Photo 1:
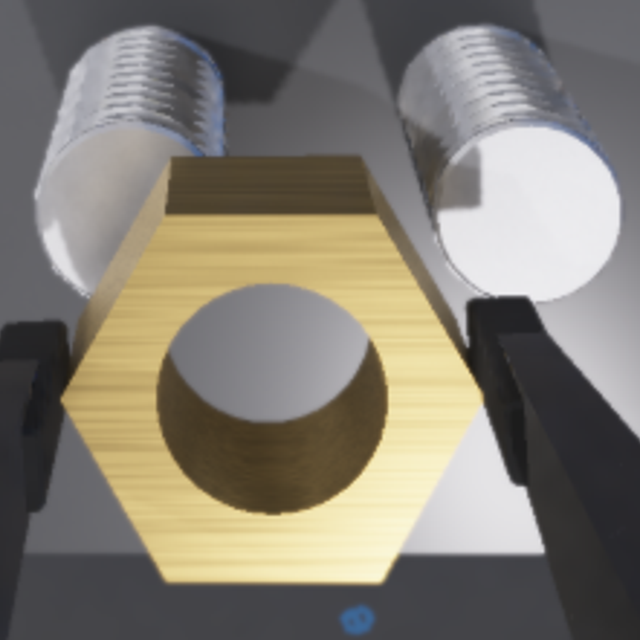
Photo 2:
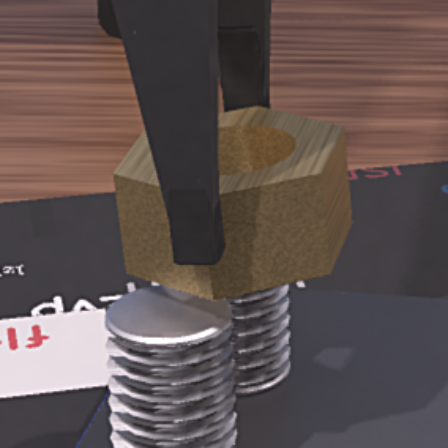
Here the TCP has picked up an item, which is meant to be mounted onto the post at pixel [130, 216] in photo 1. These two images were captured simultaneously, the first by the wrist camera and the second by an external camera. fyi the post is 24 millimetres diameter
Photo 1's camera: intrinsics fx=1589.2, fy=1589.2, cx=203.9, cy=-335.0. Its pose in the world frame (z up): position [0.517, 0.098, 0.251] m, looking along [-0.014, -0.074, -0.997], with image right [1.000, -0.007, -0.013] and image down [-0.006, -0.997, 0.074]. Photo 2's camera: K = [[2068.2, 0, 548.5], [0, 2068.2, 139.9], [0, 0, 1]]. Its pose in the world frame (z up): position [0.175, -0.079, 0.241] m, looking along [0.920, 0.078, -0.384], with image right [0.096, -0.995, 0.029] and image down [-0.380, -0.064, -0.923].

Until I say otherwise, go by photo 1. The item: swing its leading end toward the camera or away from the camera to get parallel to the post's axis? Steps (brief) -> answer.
Leading end at [267, 318]
20 mm back along its center line: [272, 397]
If it were straight, that would be at [272, 410]
The difference has a component of 13.2 px toward the camera
At about 9.18 px/mm, that's 13.2 / 9.18 = 1.4 mm
Its tail end leans asin(1.4 / 20) = 4° that way, so its leading end points away from the camera
So: Toward

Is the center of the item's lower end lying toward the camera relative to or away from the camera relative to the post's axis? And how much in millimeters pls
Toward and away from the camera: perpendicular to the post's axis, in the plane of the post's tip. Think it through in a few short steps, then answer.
Photo 1: leading end at [267, 318], post at [130, 216]
Photo 2: leading end at [241, 249], post at [168, 310]
Let g be the gap along the axis, d the offset away from photo 1's camera, and s the offset to the right in photo 1
s ≈ 16.7 mm
In photo 1 it looks 9.1 mm out along the axis: 0.4 g + 0.91 d - 0.09 s = 9.1
In photo 2 it looks 10.7 mm out along the axis: 0.89 g - 0.15 d + 0.43 s = 10.7
Solving: g = 5.5 mm, d = 9.2 mm
So: Away, 9.2 mm

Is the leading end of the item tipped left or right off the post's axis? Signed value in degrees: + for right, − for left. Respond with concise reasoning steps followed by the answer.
Leading end at [267, 318]
20 mm back along its center line: [272, 397]
If it were straight, that would be at [272, 410]
The difference has a component of 0.7 px left
At about 9.54 px/mm, that's 0.7 / 9.54 = 0.1 mm
Its tail end leans asin(0.1 / 20) = 0° that way
So: 0

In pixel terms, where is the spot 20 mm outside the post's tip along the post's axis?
[119, 294]

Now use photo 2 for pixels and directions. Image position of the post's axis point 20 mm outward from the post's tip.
[163, 211]

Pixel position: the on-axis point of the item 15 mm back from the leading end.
[233, 176]

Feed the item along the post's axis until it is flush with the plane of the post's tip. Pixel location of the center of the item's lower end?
[242, 275]

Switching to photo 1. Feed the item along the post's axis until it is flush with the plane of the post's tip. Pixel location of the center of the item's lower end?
[265, 296]

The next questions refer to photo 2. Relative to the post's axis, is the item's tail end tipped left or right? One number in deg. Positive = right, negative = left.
-4

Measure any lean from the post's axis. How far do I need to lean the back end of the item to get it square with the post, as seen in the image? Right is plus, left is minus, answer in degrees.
4°
